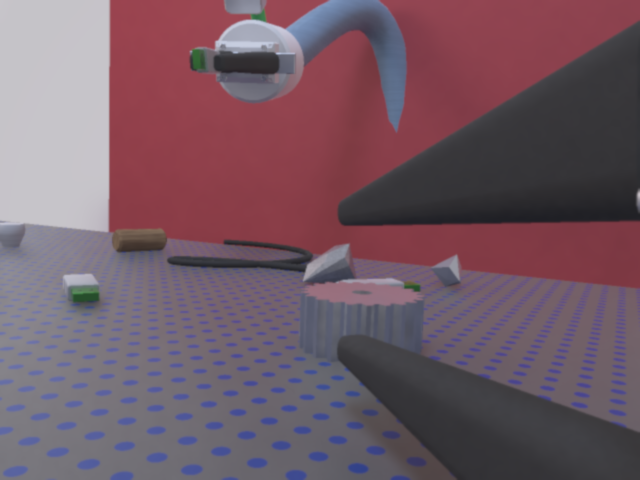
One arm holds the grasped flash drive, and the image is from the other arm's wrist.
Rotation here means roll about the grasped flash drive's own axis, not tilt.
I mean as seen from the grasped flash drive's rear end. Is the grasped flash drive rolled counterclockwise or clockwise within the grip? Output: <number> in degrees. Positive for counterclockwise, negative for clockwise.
-4.4
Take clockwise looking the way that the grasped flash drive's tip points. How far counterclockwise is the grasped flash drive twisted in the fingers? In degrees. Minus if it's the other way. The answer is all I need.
-4.4
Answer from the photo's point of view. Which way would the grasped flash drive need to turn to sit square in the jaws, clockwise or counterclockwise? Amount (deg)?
clockwise, 4.4°
